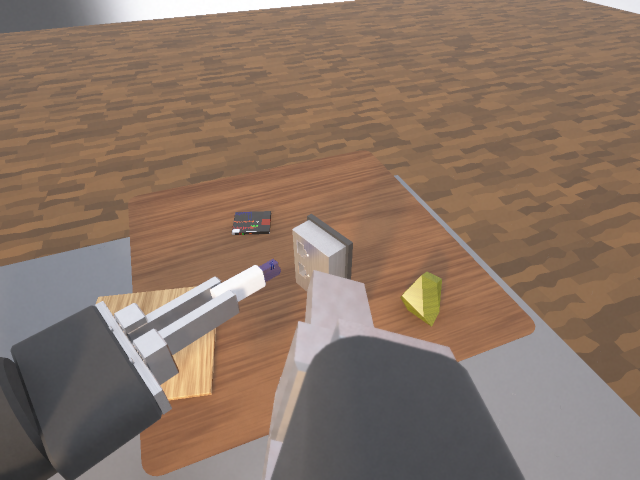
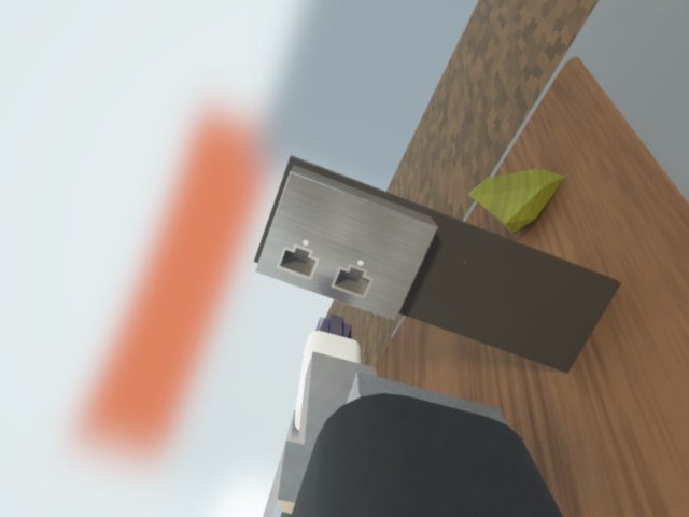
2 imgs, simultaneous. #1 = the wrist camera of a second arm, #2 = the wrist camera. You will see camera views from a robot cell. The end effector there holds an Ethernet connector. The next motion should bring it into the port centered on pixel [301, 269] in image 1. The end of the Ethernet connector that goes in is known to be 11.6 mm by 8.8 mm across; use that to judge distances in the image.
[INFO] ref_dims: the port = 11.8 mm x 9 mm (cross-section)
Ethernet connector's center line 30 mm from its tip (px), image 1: [243, 284]
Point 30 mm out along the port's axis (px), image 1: [270, 289]
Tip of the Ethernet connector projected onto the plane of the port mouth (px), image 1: [290, 258]
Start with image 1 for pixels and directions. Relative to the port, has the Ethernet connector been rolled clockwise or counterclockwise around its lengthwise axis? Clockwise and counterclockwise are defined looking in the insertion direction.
Counterclockwise
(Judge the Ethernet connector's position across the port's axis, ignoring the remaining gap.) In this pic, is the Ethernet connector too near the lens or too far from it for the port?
Too far
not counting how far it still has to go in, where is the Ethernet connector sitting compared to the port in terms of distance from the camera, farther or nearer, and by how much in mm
farther, 7.4 mm
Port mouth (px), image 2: [352, 282]
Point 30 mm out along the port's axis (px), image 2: [354, 316]
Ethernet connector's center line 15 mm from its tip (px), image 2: [332, 349]
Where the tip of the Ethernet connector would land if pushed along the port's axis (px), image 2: [333, 313]
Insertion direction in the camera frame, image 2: [0.00, -0.32, 0.95]
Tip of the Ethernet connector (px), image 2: [333, 328]
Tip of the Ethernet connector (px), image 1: [276, 266]
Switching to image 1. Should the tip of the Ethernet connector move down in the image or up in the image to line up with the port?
Down
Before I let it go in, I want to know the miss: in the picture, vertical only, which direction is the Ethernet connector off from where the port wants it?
Up
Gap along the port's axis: 13.1 mm
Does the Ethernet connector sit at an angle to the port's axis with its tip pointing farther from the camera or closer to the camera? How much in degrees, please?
Closer, 1°
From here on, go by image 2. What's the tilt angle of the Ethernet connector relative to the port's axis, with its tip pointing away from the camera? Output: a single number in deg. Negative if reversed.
-1
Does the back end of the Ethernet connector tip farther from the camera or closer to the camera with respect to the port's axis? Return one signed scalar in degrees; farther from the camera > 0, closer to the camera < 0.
1
